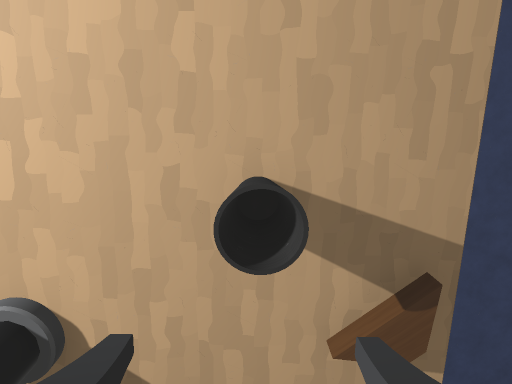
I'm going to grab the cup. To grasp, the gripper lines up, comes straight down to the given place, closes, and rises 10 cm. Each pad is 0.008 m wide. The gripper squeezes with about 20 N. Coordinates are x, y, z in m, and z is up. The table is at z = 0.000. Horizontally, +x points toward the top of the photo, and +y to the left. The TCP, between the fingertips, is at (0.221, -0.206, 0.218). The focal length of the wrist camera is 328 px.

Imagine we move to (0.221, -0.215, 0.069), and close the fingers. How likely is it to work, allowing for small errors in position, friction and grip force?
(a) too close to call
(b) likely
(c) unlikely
b
